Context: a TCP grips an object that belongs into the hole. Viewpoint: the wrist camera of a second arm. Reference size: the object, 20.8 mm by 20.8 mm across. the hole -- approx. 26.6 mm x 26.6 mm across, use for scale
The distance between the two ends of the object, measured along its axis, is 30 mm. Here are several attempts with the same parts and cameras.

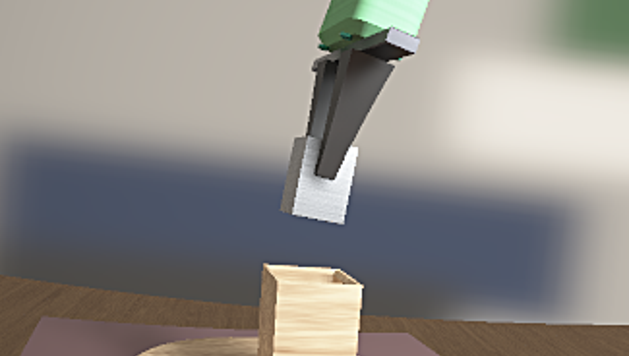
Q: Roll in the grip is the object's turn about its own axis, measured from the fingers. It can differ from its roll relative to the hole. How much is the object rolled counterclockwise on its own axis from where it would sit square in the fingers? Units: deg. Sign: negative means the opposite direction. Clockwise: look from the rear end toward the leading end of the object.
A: 1.8

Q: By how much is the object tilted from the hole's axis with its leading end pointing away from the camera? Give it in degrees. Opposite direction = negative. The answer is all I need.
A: -4.0
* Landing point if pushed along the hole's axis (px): (305,273)

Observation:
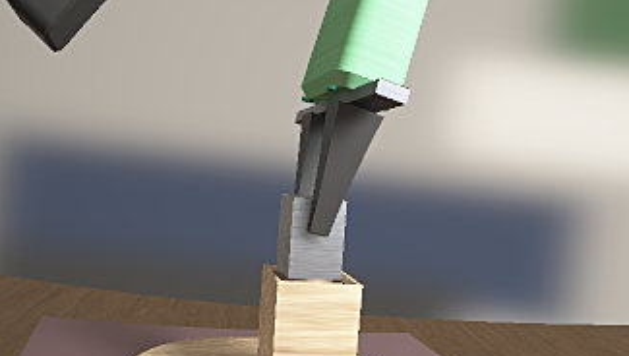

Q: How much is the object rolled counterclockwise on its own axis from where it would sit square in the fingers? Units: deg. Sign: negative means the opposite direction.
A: 0.0

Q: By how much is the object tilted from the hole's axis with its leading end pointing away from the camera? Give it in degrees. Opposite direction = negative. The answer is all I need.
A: -0.5
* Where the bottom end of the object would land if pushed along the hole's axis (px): (307,276)

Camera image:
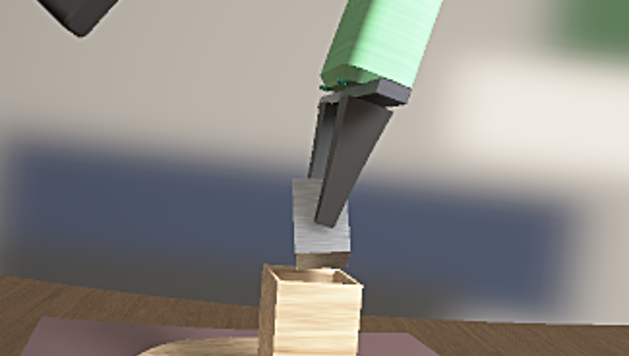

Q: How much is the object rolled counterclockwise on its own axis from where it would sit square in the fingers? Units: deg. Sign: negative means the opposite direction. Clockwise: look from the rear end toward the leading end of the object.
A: -9.6

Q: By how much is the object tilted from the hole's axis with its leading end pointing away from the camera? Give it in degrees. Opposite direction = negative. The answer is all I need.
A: -26.4
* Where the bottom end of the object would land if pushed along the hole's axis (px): (320,279)

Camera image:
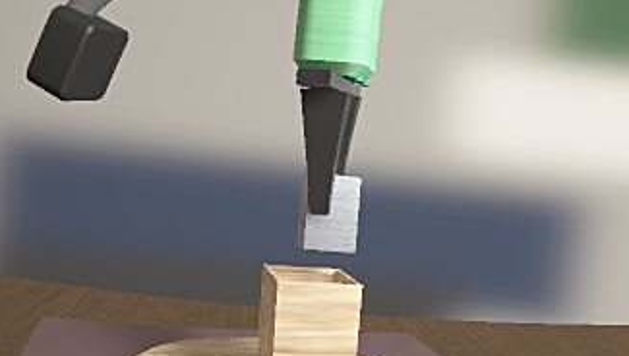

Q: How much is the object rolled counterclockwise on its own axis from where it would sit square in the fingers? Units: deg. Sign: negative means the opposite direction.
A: 18.0

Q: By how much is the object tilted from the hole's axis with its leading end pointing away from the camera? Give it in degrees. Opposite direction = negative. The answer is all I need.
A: -6.0
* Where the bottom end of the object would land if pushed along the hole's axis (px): (322,272)
